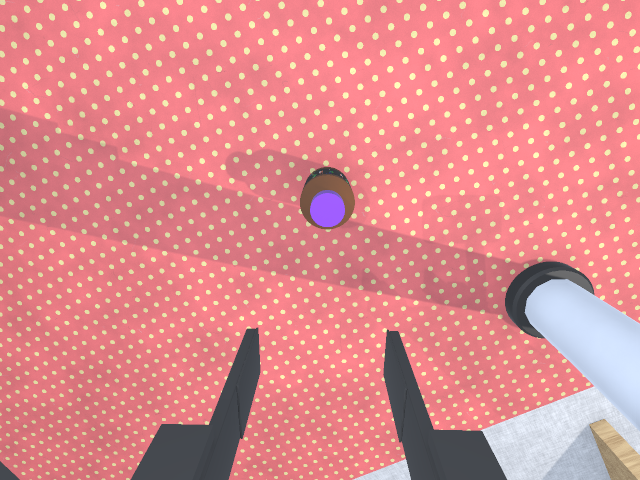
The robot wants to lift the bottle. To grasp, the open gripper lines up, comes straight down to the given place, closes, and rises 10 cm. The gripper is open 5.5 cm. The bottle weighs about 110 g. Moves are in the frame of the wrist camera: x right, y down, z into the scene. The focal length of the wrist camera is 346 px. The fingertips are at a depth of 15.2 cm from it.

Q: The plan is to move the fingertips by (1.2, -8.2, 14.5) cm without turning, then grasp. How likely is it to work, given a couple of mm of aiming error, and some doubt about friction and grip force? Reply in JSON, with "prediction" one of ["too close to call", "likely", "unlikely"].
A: {"prediction": "likely"}

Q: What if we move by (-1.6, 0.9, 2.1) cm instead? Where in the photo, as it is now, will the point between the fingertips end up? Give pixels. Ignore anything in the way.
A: (290, 356)

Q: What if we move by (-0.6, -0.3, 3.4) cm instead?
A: (311, 324)
